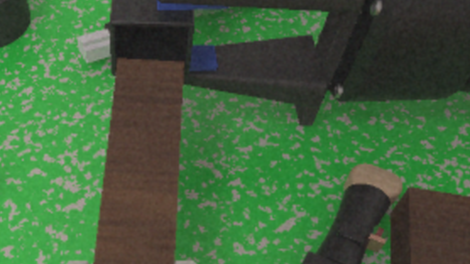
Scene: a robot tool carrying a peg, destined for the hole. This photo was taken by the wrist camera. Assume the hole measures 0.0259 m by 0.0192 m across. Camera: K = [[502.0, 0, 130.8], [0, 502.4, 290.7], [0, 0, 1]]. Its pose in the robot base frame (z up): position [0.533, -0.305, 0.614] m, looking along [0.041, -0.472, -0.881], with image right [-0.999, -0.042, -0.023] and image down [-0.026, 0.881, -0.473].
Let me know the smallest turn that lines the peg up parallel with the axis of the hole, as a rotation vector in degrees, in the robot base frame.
[3, 0, 2]

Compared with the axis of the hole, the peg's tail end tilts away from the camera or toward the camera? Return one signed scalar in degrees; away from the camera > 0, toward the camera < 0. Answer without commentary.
3.3

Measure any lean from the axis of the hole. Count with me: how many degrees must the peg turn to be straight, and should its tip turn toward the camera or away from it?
3.3 degrees, away from the camera.

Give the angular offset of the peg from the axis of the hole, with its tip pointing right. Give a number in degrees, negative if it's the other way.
2.0

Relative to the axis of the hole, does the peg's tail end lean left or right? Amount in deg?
2.0 degrees left

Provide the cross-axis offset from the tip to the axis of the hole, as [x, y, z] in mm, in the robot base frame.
[0.0, 0.1, 5.1]

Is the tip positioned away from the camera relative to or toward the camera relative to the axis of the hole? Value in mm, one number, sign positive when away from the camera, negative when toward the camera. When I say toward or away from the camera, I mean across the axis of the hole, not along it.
5.1
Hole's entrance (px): (150, 52)
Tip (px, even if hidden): (150, 76)
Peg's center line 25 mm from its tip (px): (145, 130)
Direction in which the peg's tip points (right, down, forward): [0.08, -0.91, 0.40]
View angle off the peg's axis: 43.3 degrees
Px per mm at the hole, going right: 2.8
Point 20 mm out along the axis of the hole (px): (149, 91)
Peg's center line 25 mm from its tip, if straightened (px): (148, 127)
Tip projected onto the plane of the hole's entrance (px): (150, 64)
